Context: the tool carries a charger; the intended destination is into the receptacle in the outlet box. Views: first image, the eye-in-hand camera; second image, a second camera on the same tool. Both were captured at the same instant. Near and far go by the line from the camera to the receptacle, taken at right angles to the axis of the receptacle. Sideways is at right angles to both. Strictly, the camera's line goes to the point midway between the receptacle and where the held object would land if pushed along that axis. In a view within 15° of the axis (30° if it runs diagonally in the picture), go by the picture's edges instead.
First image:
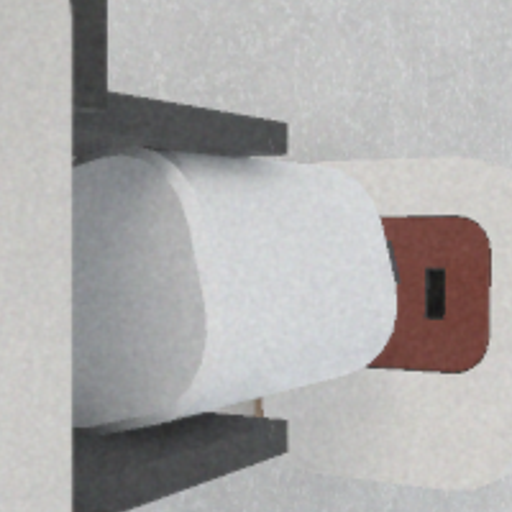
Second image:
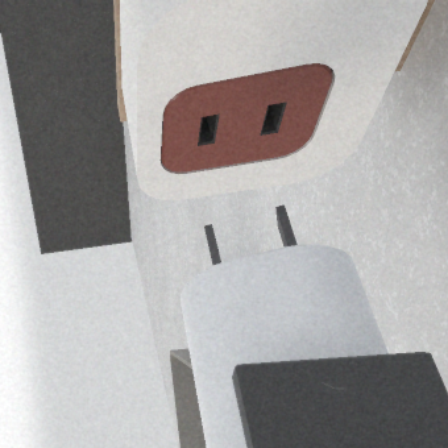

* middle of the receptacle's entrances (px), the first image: [399, 292]
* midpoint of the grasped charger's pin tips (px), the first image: [354, 272]
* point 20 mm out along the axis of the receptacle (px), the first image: [342, 290]
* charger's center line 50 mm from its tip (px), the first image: [140, 289]
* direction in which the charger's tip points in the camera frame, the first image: [0.48, 0.00, 0.88]
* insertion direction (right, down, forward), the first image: [0.49, 0.06, 0.87]
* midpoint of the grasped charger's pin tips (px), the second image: [244, 224]
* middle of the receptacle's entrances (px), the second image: [240, 125]
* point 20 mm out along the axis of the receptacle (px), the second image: [262, 200]
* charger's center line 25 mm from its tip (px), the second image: [274, 335]
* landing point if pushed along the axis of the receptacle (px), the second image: [220, 137]
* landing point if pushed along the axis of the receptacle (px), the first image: [419, 276]

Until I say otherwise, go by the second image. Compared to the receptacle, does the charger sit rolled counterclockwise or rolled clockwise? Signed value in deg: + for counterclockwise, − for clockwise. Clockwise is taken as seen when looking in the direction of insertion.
14

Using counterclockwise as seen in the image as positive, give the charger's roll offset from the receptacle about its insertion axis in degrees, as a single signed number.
14

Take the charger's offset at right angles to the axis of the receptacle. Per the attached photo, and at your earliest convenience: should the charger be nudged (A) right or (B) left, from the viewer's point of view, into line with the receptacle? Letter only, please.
A

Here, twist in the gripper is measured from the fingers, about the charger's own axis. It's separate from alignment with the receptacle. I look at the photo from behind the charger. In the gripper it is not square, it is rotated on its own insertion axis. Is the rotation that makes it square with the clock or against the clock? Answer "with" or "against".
with

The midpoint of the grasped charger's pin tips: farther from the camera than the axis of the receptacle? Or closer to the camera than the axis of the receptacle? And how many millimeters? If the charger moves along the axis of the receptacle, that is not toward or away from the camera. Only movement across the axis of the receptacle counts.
farther, 1 mm

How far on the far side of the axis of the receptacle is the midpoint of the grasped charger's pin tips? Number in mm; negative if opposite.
1

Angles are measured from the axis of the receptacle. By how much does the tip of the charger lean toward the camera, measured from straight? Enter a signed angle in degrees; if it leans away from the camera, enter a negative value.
-4°

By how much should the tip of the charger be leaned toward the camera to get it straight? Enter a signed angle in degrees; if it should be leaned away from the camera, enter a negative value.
4°

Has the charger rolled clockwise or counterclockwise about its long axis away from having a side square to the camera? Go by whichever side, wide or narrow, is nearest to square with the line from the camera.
clockwise

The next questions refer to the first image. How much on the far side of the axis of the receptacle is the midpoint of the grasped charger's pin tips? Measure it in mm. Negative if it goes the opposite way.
-3

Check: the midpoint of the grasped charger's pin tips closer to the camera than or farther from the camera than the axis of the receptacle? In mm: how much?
closer, 3 mm
